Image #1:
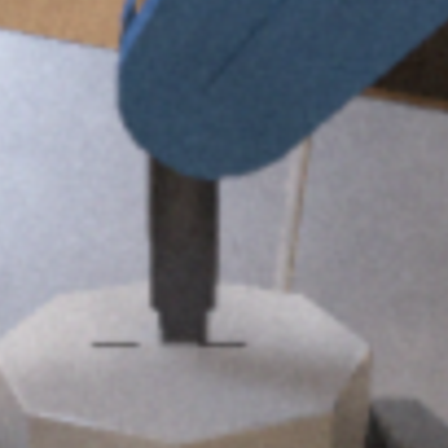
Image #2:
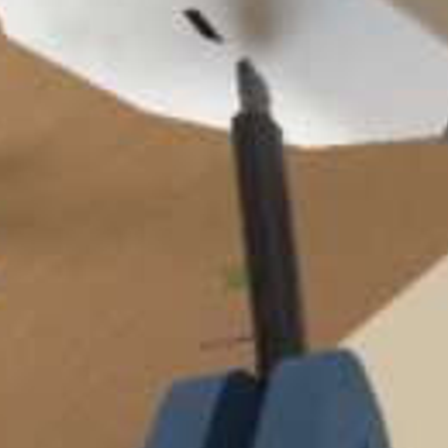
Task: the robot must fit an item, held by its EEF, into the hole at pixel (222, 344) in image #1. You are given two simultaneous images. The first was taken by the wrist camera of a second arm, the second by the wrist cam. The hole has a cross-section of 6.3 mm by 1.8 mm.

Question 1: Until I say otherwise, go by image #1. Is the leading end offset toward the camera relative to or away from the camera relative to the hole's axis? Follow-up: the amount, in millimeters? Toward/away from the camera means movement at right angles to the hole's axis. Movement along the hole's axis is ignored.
3.4 mm toward
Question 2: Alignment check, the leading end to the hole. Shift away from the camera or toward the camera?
away
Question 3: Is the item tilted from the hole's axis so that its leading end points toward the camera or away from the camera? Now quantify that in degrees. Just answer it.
19° away
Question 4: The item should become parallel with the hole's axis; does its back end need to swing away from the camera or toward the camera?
away
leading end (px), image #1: [184, 340]
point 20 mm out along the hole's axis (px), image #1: [224, 188]
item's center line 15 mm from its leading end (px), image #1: [183, 242]
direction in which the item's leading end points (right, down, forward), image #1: [0.00, 0.79, 0.61]
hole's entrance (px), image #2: [202, 25]
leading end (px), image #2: [250, 72]
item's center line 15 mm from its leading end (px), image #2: [268, 226]
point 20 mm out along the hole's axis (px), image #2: [151, 241]
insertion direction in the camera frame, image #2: [0.17, -0.96, 0.22]
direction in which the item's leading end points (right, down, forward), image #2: [-0.15, -0.95, 0.28]
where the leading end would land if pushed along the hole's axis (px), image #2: [255, 52]
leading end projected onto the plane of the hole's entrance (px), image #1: [184, 356]
